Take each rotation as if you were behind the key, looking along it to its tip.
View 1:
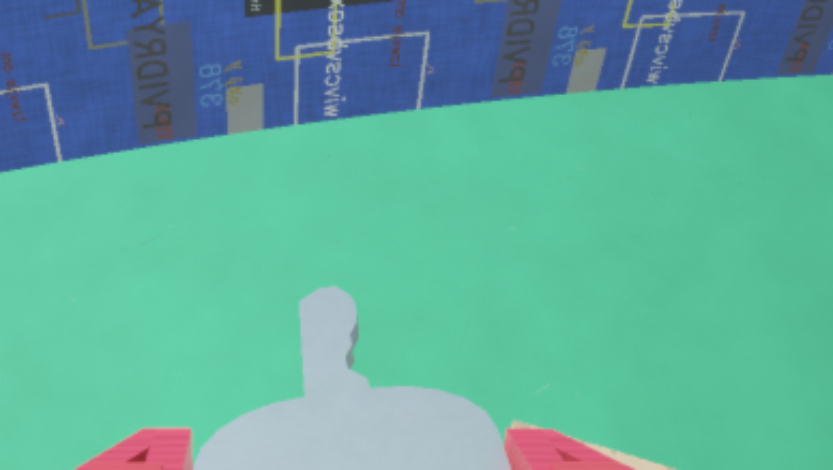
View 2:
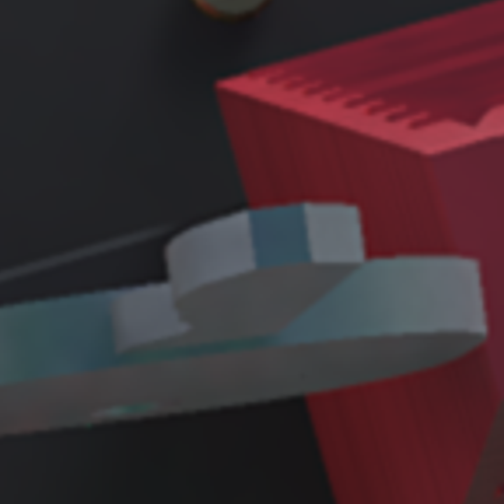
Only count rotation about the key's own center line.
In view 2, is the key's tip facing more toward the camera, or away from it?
toward
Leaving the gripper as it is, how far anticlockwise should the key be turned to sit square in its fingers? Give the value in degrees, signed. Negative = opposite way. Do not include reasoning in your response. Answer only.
-9
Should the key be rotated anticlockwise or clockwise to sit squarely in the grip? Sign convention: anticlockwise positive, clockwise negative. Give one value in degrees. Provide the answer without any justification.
-9
